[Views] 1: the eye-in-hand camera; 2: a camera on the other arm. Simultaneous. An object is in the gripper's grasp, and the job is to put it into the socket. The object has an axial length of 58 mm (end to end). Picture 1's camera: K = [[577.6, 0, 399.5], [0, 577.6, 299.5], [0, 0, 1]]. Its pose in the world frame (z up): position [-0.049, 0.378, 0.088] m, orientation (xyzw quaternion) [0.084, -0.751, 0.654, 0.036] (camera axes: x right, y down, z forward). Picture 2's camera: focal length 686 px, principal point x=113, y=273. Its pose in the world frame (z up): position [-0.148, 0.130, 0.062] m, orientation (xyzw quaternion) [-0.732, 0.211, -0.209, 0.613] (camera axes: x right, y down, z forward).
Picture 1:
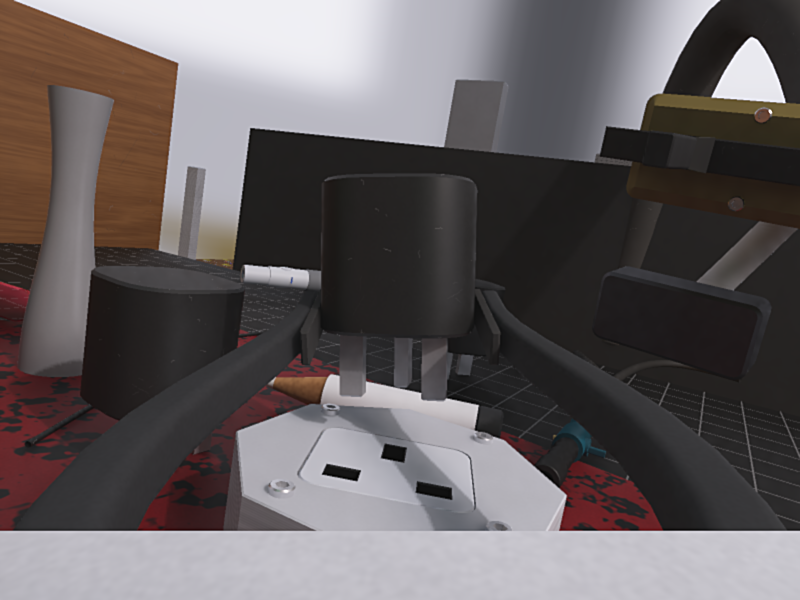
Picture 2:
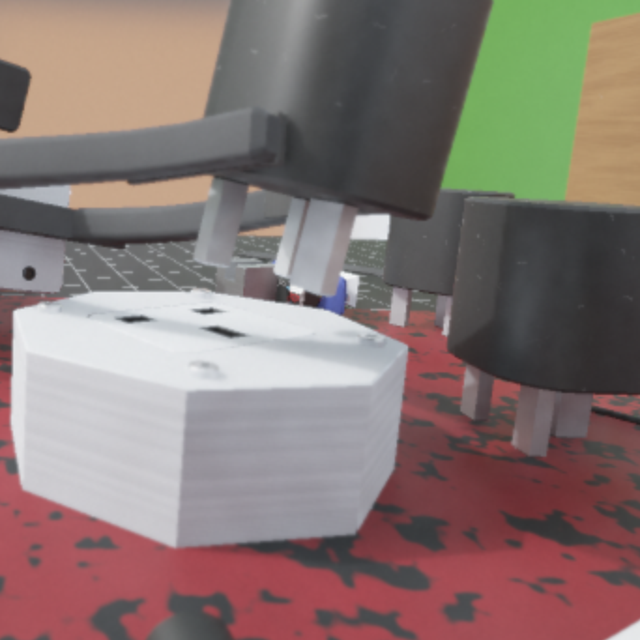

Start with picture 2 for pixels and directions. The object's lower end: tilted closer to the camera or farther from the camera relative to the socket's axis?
closer
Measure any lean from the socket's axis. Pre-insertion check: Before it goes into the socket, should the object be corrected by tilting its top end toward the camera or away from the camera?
Its top end should be tilted 3° toward the camera.
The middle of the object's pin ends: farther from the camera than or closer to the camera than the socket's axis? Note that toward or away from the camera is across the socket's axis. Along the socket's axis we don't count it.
closer
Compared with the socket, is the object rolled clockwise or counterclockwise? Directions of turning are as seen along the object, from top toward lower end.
clockwise
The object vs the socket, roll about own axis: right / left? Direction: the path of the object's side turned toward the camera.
left
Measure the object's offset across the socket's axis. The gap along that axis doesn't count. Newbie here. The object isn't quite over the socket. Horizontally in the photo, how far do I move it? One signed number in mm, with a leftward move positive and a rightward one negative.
+16.3 mm
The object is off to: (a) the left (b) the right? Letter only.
b
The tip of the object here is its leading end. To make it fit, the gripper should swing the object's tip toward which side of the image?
Right
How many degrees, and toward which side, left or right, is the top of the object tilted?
9 degrees, right
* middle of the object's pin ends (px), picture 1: x=398, y=390
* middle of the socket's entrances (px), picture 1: x=391, y=464
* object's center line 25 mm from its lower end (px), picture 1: x=400, y=301
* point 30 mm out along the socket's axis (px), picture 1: x=411, y=348
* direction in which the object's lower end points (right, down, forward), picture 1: [-0.01, 1.00, 0.06]
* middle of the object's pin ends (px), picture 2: x=283, y=281
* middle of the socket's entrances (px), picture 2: x=200, y=323
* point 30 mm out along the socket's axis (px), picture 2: x=209, y=187
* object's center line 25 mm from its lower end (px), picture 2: x=316, y=155
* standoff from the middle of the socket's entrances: 12.9 mm
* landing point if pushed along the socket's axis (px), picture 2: x=277, y=345
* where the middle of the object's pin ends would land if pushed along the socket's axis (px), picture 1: x=391, y=433
